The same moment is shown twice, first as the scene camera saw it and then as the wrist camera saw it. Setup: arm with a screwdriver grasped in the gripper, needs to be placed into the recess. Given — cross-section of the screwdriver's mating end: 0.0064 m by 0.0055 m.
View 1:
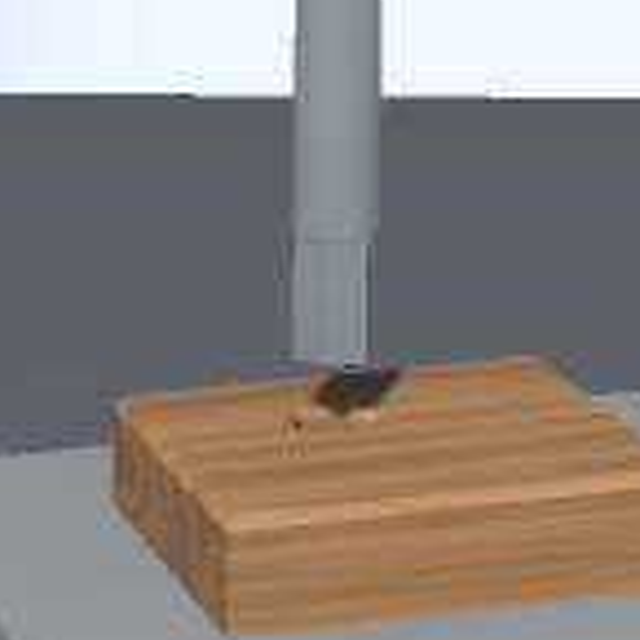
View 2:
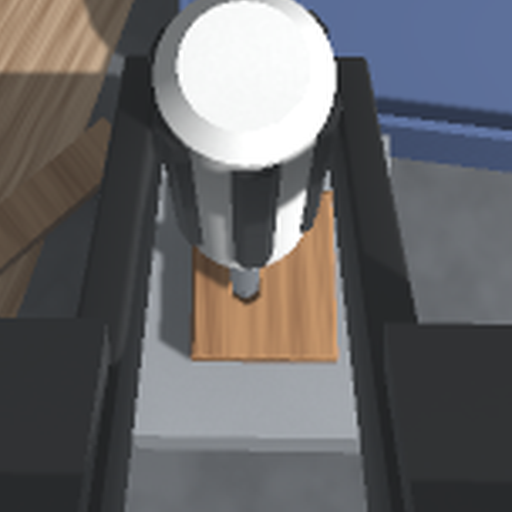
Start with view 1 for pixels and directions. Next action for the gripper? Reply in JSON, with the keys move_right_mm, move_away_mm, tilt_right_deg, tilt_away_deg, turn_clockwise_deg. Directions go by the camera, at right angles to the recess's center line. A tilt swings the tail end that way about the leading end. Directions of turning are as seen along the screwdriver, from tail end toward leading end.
{"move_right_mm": -0.1, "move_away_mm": 0.0, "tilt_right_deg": 0, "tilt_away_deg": 0, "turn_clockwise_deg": 0}
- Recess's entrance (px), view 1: (331,419)
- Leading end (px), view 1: (333,360)
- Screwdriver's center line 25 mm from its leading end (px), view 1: (338,22)
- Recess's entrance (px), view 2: (245,287)
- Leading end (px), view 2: (245,283)
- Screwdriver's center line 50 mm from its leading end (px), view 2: (244,238)
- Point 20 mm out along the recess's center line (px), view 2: (245,272)
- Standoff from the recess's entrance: 0.0045 m
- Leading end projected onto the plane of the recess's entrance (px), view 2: (245,286)
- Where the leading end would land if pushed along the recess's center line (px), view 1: (333,419)
